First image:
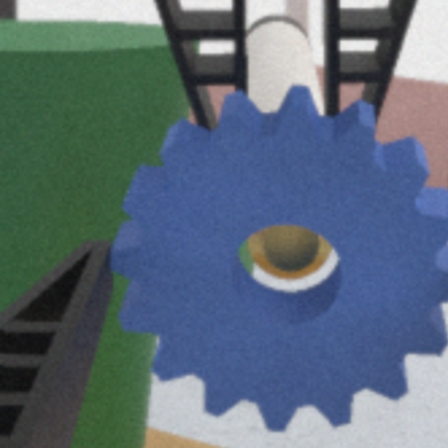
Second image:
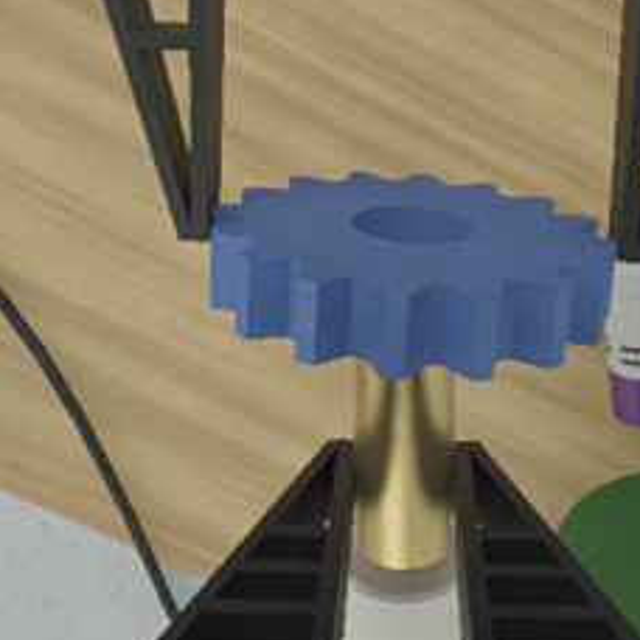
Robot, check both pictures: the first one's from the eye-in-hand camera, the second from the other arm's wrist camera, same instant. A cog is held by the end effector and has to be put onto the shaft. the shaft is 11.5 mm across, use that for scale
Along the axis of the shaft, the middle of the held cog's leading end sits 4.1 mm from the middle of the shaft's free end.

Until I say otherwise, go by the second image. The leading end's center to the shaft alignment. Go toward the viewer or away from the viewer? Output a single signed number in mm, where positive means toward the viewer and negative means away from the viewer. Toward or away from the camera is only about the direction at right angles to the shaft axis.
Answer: -1.8

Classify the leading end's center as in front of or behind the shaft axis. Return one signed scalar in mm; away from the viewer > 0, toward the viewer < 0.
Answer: -1.8

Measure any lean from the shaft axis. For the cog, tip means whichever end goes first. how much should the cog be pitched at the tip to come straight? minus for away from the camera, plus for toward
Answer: -5.3°

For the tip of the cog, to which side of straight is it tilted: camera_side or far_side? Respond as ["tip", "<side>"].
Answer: ["tip", "camera_side"]

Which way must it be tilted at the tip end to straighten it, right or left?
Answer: right

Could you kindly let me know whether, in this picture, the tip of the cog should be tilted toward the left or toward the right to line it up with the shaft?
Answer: The tip should be tilted toward the right.
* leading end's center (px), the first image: (288, 243)
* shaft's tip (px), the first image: (291, 244)
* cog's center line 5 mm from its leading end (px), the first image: (287, 262)
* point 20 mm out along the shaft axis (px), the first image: (296, 313)
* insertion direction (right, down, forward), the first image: [-0.02, -0.11, 0.99]
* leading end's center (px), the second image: (408, 295)
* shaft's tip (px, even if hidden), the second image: (404, 321)
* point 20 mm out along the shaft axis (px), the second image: (405, 150)
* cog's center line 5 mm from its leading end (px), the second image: (411, 251)
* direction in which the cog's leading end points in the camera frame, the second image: [-0.06, 0.98, 0.21]
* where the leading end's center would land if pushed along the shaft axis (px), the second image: (407, 329)
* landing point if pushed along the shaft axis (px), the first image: (288, 231)
